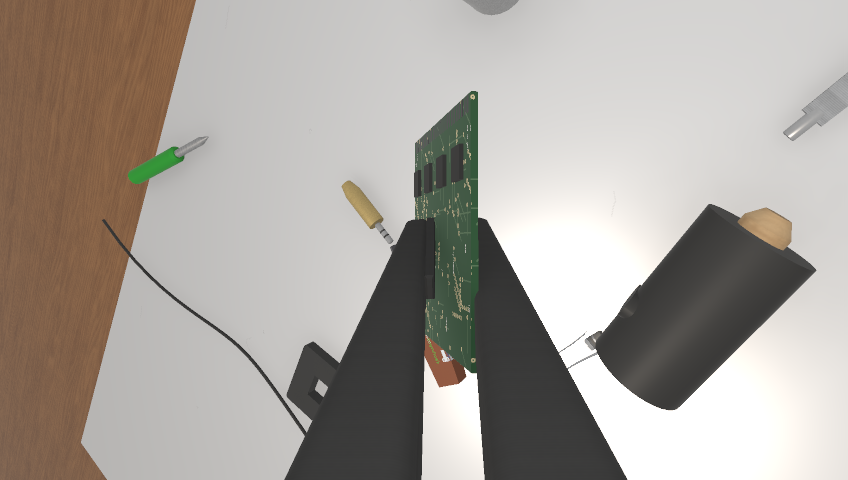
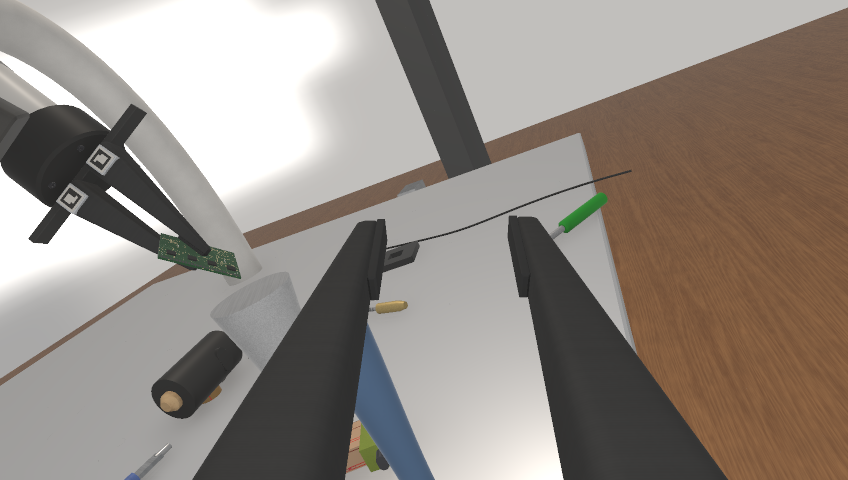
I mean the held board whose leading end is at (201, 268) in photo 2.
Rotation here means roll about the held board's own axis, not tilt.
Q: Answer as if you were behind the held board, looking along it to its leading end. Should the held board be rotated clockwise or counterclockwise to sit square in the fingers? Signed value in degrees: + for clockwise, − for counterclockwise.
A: -15

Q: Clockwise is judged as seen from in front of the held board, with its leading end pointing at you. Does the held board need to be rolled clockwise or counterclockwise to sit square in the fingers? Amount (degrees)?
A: 15° clockwise

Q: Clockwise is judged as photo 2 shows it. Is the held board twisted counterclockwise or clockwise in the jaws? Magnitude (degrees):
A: 15° counterclockwise

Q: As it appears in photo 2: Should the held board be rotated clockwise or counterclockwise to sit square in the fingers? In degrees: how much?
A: 15° clockwise
